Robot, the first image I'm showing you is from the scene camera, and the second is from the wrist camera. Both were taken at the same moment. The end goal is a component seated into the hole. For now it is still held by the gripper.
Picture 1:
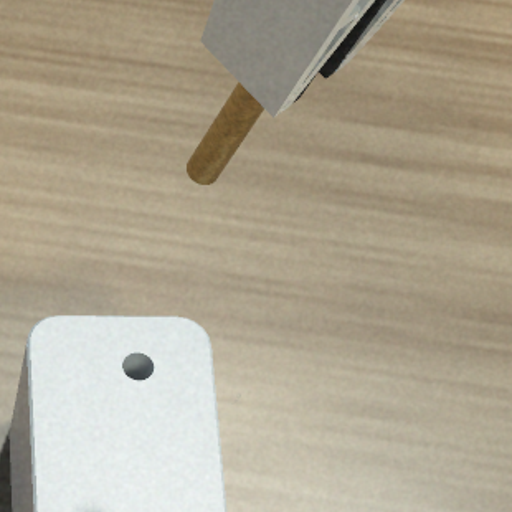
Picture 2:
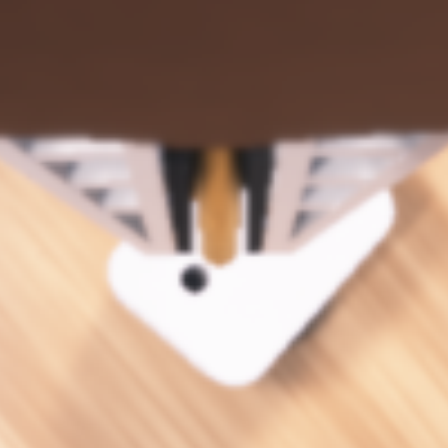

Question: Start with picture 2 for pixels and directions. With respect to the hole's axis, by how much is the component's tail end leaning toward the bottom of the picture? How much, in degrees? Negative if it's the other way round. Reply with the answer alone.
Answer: -9
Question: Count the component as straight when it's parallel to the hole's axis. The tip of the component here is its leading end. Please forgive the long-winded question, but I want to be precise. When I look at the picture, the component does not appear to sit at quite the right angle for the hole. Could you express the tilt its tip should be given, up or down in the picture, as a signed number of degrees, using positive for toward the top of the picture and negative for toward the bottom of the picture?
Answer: +9°
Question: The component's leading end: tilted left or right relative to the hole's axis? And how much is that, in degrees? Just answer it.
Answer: 4 deg right
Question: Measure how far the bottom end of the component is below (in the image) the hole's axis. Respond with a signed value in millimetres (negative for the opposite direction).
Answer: -0.4
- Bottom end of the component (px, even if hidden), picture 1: [201, 172]
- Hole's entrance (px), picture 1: [138, 366]
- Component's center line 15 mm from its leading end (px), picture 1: [232, 123]
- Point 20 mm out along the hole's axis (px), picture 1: [154, 316]
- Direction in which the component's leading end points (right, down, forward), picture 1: [-0.17, 0.34, 0.92]
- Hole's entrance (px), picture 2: [194, 278]
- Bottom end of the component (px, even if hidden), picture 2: [219, 250]
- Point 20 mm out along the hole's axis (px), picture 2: [199, 272]
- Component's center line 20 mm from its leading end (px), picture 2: [219, 215]
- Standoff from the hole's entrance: 68.7 mm
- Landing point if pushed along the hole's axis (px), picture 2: [197, 276]
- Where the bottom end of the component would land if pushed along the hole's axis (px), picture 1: [137, 369]
